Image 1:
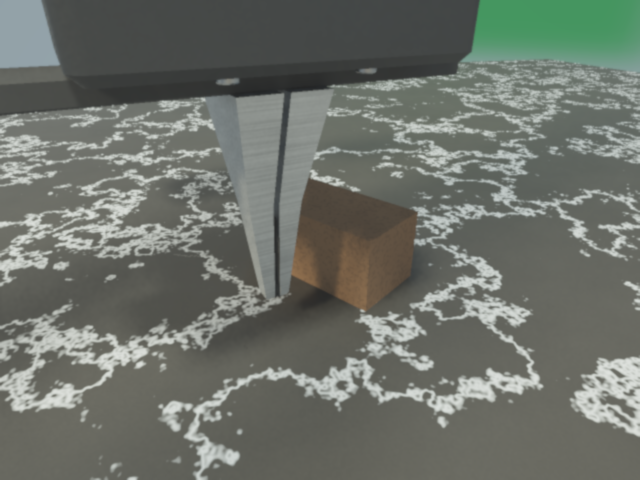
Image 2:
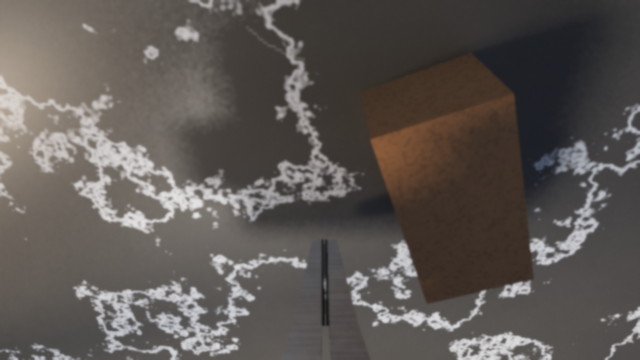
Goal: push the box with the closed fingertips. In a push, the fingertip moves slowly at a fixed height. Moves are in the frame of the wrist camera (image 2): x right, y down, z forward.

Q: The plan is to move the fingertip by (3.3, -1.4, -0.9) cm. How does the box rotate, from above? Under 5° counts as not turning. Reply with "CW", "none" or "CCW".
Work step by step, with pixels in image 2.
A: The push goes from (324, 244) to (431, 205).
In image 2, it goes mostly right.
The center of mass is at (447, 186). Projected to the push's height, it's at (446, 182).
The push's line passes below the center of mass.
Pushing right, below the center of mass, turns it counterclockwise.
Answer: CCW

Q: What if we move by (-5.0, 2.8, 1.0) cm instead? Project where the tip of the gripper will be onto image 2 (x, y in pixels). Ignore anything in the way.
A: (182, 319)

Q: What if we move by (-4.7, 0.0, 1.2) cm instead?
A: (192, 239)

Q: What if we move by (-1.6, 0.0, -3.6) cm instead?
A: (261, 269)

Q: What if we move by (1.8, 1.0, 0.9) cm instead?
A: (375, 268)

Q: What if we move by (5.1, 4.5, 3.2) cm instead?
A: (447, 341)
